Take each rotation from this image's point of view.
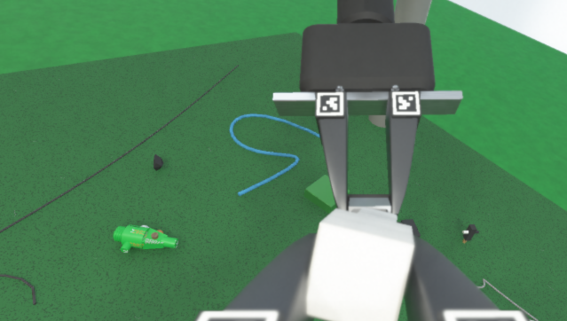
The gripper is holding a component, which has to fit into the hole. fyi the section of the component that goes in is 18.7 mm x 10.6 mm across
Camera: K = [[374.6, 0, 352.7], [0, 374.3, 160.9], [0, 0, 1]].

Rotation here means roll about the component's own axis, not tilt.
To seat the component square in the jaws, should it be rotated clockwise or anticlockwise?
Anticlockwise
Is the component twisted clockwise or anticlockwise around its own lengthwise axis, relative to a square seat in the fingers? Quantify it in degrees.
13° clockwise
